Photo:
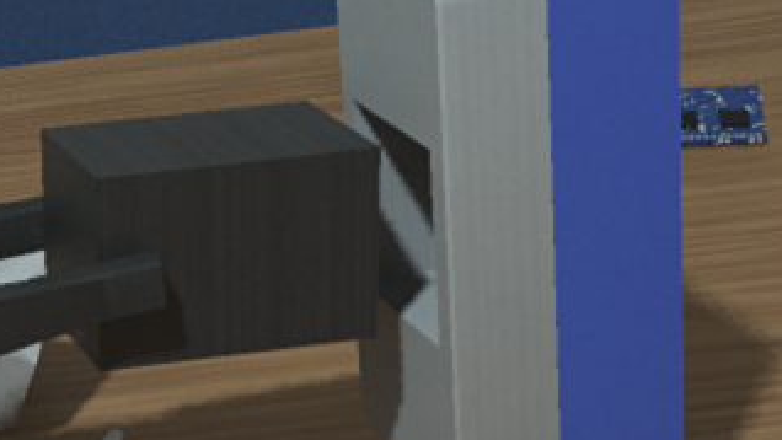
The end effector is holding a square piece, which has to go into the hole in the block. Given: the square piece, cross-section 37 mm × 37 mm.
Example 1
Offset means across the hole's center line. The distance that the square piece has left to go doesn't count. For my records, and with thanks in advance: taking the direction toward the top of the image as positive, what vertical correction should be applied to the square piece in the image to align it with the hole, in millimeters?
-2.6 mm
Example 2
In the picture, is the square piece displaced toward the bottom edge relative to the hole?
No
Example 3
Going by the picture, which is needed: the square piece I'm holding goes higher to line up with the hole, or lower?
lower
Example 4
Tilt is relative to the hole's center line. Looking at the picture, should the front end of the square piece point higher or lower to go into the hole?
higher
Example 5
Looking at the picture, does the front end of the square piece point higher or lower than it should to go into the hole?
lower
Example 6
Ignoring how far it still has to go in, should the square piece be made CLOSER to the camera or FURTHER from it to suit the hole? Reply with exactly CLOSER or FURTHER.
CLOSER
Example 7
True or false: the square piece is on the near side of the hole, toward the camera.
False
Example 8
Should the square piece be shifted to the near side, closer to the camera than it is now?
Yes
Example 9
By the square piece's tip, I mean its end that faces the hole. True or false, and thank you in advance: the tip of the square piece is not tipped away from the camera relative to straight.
False
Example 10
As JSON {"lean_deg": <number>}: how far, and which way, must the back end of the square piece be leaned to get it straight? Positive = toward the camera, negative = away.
{"lean_deg": -3}
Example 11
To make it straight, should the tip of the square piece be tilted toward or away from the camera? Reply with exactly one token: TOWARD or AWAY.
TOWARD
